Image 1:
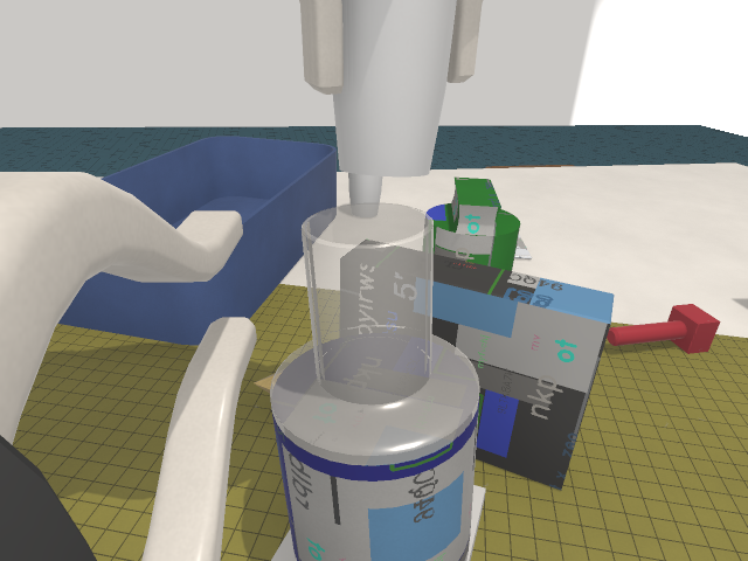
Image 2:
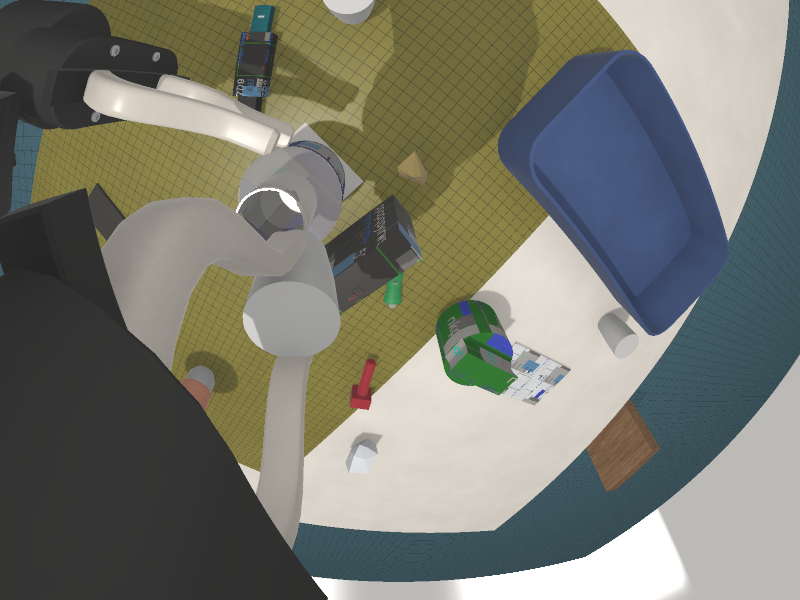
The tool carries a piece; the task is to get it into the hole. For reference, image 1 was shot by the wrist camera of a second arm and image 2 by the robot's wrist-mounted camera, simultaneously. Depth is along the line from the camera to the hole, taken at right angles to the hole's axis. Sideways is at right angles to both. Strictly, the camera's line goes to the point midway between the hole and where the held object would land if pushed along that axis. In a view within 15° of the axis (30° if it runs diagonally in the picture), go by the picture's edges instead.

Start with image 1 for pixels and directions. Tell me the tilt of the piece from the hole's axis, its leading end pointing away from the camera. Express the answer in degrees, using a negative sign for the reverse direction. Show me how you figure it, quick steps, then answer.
If it were straight, the piece would be seen about 76° from end-on
It's seen about 84° from end-on
Its rear end leans 84 - 76 = 8° farther from the camera, so its leading end points closer to the camera
=> -8

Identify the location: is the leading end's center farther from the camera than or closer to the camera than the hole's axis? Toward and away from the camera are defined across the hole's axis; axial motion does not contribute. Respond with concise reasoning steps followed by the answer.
Image 1: leading end at [384, 171], hole at [367, 221]
Image 2: leading end at [297, 256], hole at [269, 224]
Let g be the gap along the axis, d the offset away from image 1's camera, and s the offset to the right in image 1
s ≈ 4.7 mm
In image 1 it looks 13.1 mm out along the axis: 0.94 g + 0.33 d - 0.01 s = 13.1
In image 2 it looks 16.8 mm across the axis (right is positive): 0.96 d + 0.29 s = 16.8
Solving: g = 8.3 mm, d = 16.1 mm
=> farther

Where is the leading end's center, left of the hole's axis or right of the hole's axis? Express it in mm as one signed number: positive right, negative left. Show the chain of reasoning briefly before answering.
Leading end at [384, 171], hole at [367, 221]
Gap along the axis ≈ 8.3 mm
Pushed straight in, it lands at [385, 201]
Its miss has a component of 18.4 px right
Scale that way ≈ 3.92 px/mm
Offset = 18.4 / 3.92 = 4.7 mm
=> 4.7

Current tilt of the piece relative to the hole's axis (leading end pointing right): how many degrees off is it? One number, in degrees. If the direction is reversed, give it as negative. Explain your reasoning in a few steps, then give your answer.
Leading end at [384, 171]
30 mm back along its center line: [390, 46]
If it were straight, that would be at [380, 45]
The difference has a component of 10.3 px right
At about 4.16 px/mm, that's 10.3 / 4.16 = 2.5 mm
Its rear end leans asin(2.5 / 30) = 5° that way, so its leading end points left
=> -5
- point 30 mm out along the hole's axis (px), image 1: [361, 89]
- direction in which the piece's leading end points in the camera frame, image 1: [-0.05, 0.95, 0.32]
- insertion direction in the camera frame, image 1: [0.04, 0.90, 0.44]
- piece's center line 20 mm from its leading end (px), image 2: [294, 283]
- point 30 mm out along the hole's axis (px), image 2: [249, 250]
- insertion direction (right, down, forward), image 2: [-0.11, -0.46, 0.88]
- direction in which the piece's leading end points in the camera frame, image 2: [-0.18, -0.57, 0.80]
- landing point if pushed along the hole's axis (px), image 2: [300, 248]

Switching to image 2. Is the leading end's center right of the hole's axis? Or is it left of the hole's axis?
right

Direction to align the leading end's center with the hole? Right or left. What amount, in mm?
16.6 mm left
